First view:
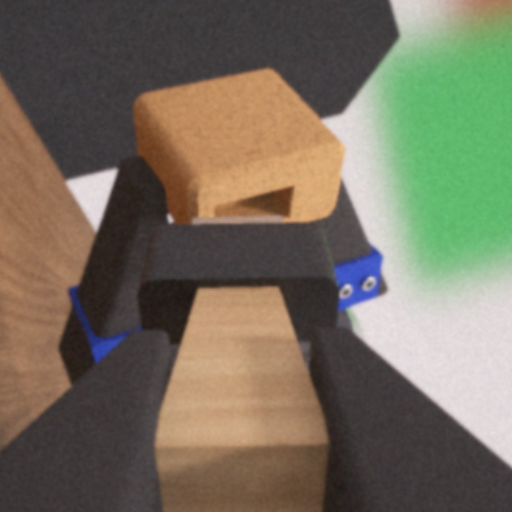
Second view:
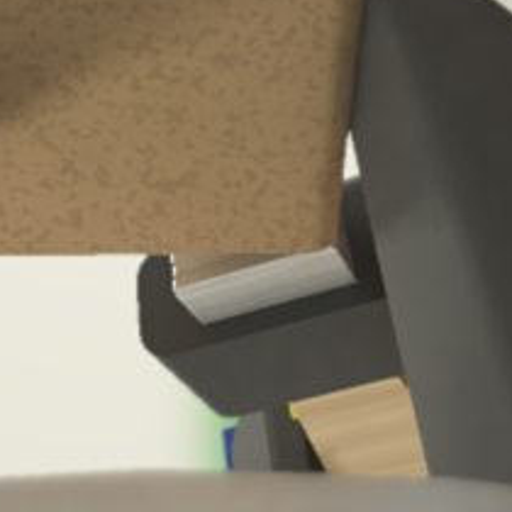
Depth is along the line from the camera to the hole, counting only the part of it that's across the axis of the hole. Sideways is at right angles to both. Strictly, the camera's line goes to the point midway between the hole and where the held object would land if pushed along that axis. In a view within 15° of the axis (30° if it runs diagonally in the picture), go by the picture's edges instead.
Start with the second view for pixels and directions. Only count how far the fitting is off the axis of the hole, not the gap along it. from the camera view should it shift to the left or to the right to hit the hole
to the left

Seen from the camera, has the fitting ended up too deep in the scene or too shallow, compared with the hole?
Too deep

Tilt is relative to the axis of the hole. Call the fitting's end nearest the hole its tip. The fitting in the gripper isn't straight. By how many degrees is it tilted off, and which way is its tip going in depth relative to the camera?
18°, tip toward the camera

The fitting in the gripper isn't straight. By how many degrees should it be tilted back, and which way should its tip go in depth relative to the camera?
18°, tip away from the camera

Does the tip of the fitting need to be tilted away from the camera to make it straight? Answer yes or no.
yes

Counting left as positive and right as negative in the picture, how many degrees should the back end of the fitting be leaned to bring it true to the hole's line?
23°
